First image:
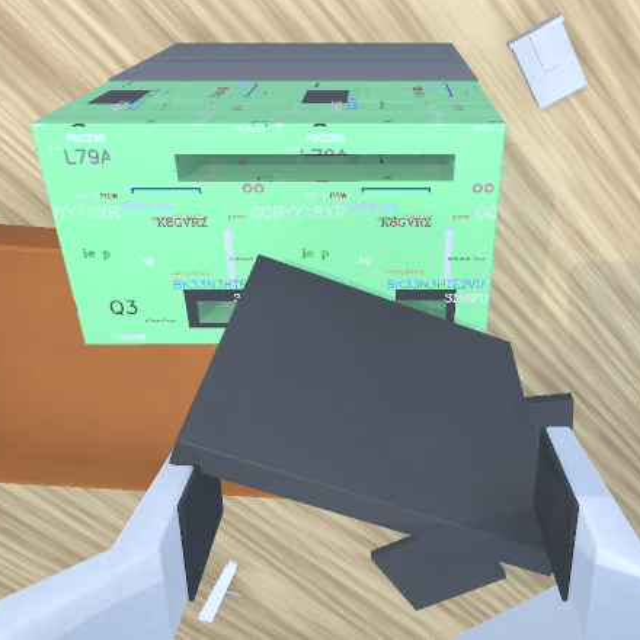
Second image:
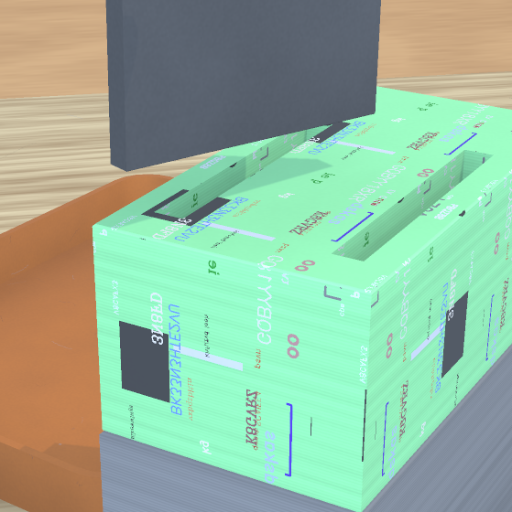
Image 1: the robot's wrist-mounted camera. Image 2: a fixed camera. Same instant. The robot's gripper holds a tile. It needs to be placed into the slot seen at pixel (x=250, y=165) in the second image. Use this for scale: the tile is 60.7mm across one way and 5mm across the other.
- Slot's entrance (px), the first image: (322, 311)
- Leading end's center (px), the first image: (384, 307)
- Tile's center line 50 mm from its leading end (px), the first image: (375, 482)
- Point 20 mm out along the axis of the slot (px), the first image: (315, 360)
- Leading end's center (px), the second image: (250, 138)
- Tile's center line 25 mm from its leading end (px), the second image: (252, 7)
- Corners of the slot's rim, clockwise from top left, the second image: (153, 212), (306, 119), (332, 124), (182, 218)
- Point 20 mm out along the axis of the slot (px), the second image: (250, 70)
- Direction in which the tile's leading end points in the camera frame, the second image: [-0.01, 0.91, 0.42]
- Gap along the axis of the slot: 12.2 mm
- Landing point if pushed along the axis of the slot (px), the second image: (250, 197)
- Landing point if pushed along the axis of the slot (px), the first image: (383, 281)

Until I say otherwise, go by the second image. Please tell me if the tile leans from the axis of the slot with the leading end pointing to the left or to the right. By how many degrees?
0°

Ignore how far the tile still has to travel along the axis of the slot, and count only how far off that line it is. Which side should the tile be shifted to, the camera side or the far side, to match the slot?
The far side, 17.7 mm.

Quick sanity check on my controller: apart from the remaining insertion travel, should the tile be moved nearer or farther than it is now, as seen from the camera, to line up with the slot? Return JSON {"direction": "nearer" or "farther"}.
{"direction": "farther"}

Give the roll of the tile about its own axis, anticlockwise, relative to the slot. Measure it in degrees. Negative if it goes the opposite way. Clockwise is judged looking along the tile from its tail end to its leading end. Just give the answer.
-21

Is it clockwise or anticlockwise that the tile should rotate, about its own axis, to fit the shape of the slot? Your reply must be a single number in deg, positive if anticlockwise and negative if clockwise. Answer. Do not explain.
+21

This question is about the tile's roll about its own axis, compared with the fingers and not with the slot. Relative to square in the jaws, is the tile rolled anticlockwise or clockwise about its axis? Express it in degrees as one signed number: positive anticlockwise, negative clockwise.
-21

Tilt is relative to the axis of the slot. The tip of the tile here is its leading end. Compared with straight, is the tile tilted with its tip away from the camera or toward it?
It's tilted with its tip toward the camera.

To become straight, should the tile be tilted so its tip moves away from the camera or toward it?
It should be tilted so its tip moves away from the camera.

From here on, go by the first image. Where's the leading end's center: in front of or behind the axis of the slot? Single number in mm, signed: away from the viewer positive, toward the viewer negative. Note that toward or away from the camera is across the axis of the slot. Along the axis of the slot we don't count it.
-9.9

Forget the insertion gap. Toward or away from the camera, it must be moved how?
Away from the camera
